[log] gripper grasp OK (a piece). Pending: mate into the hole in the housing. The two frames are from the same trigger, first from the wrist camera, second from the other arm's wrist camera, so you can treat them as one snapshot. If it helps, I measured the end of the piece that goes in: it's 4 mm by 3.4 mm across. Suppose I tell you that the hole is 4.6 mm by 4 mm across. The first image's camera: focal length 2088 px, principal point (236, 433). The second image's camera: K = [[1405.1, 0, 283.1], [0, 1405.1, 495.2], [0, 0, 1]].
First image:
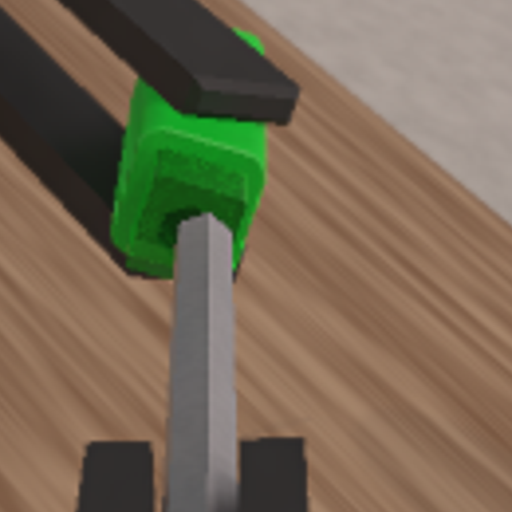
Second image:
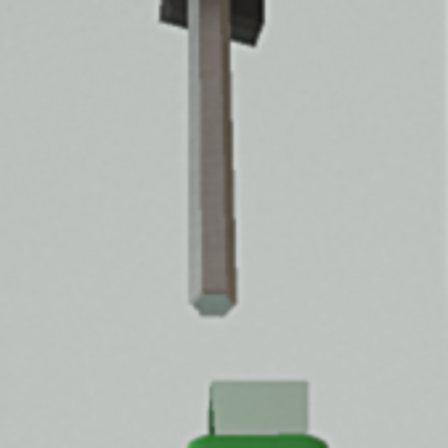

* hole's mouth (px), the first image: (185, 234)
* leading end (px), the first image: (203, 239)
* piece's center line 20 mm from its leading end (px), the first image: (201, 356)
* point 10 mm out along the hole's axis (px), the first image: (182, 290)
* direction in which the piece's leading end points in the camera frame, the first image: [-0.01, -0.42, 0.91]
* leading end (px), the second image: (213, 305)
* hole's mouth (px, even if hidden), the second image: (260, 406)
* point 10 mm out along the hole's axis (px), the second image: (262, 305)
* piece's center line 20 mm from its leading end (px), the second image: (210, 129)
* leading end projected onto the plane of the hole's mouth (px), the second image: (208, 408)
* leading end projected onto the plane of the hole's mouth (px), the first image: (206, 184)
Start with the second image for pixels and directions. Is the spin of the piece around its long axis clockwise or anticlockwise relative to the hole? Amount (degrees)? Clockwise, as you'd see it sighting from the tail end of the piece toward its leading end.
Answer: 5° anticlockwise
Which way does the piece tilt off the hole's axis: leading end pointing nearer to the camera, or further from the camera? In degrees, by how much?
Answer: 0°
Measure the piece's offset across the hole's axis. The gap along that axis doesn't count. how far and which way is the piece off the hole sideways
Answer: 4.0 mm left
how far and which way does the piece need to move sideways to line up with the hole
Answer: 4.0 mm right
